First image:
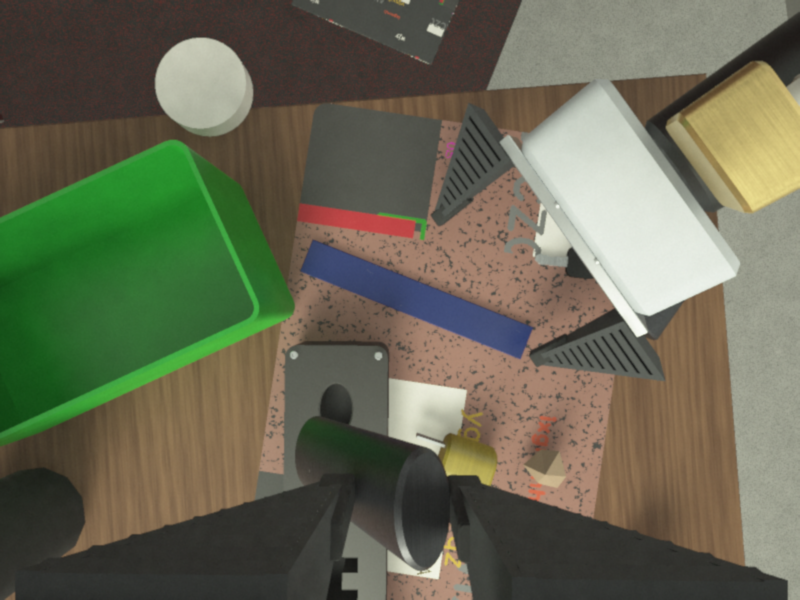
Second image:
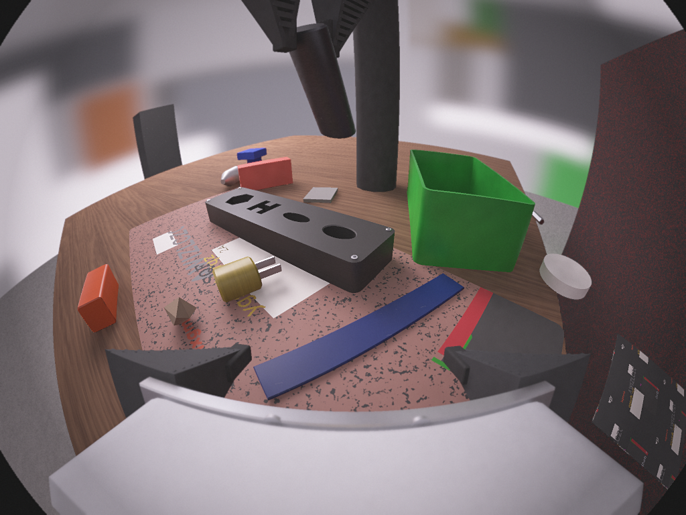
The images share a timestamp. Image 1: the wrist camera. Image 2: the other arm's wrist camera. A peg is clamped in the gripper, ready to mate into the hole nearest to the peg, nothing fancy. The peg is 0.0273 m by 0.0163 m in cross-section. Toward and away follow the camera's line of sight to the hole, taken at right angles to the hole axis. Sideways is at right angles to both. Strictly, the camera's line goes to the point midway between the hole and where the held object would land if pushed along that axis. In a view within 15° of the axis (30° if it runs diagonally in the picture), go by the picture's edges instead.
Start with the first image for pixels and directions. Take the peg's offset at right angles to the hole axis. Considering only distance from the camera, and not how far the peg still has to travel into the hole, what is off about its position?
It is too close to the camera
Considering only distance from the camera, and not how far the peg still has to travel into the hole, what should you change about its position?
Move it farther from the camera
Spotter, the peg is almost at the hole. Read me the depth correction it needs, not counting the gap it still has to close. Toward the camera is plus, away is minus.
-6.6 mm
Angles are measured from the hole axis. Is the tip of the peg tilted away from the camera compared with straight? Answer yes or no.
yes
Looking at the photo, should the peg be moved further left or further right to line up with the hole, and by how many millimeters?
Further left, 1.9 mm
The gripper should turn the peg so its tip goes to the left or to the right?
So the tip goes to the right.
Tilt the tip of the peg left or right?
Right
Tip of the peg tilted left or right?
Left
